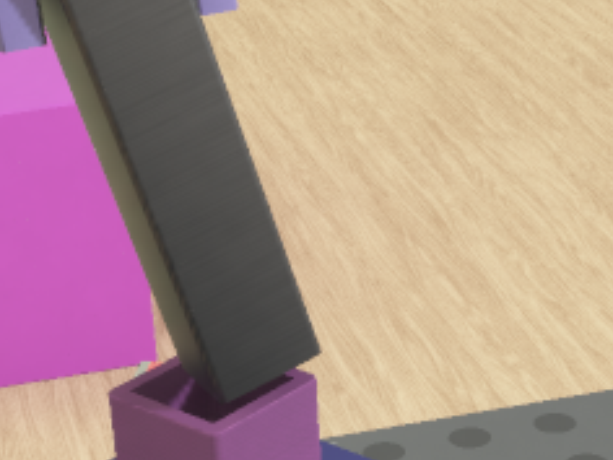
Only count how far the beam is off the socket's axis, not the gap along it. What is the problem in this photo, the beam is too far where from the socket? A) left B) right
B

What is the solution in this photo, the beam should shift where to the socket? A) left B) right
A

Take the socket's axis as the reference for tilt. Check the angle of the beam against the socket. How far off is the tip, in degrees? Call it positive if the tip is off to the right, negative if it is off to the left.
+15°

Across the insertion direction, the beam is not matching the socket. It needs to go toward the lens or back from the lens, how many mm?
Toward the lens, 3 mm.

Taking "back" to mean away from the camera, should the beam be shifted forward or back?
forward

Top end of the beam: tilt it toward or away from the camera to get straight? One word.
away

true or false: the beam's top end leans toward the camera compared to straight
true

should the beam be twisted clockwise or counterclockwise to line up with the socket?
counterclockwise

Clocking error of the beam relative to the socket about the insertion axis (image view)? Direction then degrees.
CW 24 deg
